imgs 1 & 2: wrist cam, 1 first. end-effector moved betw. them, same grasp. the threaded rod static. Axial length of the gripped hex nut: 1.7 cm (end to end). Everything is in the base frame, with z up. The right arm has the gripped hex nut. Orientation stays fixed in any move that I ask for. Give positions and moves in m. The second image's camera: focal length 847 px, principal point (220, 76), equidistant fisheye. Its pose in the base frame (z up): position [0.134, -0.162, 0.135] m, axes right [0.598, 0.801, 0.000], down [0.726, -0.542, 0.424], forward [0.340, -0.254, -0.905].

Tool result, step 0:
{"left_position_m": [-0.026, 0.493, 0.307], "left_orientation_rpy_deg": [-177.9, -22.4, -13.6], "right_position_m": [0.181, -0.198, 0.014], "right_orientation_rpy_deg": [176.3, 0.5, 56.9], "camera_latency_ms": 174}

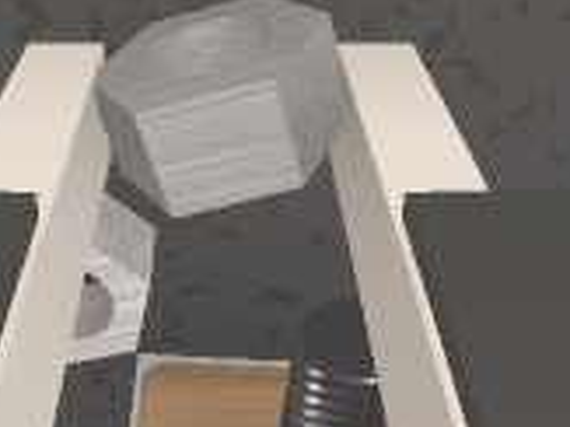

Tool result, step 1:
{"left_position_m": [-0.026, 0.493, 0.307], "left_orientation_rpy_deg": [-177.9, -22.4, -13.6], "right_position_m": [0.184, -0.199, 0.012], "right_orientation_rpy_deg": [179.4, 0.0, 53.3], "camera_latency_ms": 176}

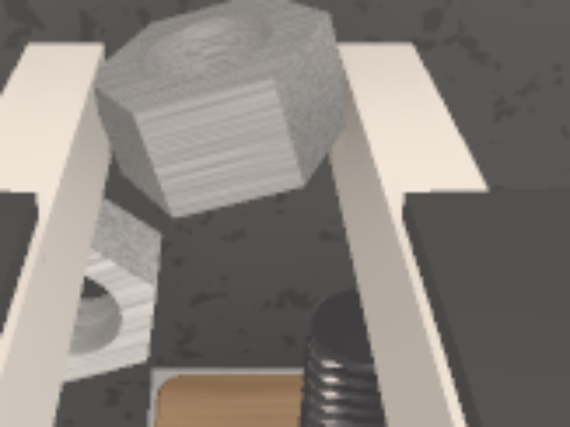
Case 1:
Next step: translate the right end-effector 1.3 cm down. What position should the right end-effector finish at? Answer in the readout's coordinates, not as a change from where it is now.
[0.184, -0.199, -0.001]
